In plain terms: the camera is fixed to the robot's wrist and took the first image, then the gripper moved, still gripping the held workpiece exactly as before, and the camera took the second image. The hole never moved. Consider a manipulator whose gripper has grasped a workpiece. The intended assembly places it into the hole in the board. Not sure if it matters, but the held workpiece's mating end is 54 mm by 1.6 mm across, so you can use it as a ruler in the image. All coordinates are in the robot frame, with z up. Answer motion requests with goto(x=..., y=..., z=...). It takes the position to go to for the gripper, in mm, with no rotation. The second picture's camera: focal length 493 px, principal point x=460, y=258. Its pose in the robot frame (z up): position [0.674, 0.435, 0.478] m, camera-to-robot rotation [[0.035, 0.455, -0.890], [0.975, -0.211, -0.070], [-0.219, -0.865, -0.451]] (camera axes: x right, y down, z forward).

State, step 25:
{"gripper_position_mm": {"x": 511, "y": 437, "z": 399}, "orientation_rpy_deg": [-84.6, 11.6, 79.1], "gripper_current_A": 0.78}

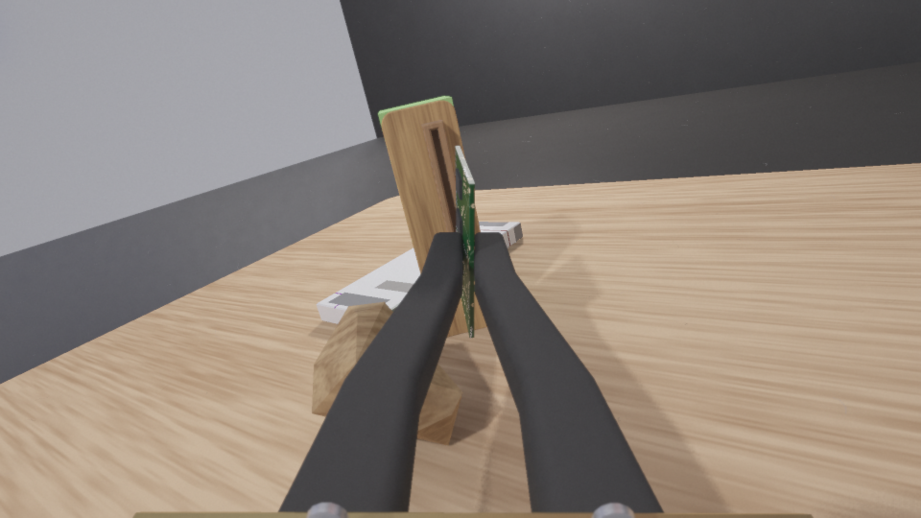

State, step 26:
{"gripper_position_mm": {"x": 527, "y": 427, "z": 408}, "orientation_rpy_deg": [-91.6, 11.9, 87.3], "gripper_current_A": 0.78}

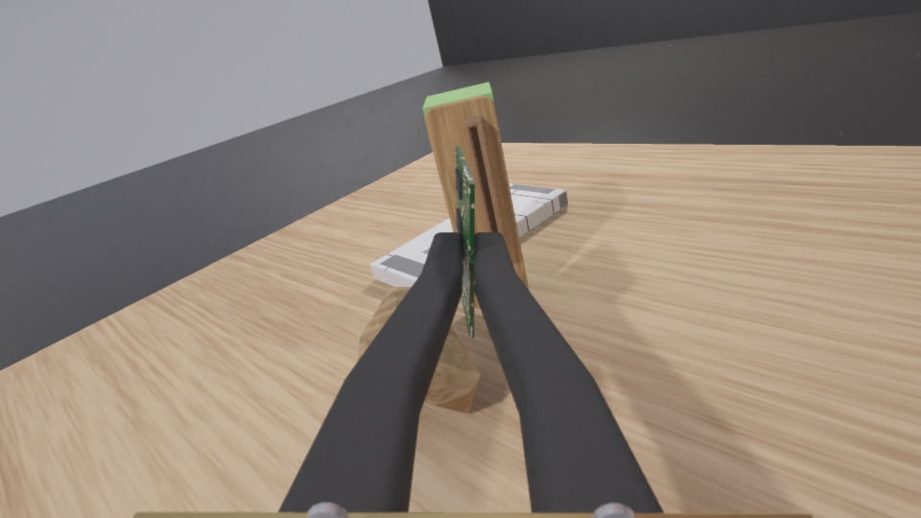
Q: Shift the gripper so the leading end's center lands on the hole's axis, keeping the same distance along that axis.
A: goto(x=527, y=439, z=407)
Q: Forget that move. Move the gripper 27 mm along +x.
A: goto(x=554, y=427, z=408)
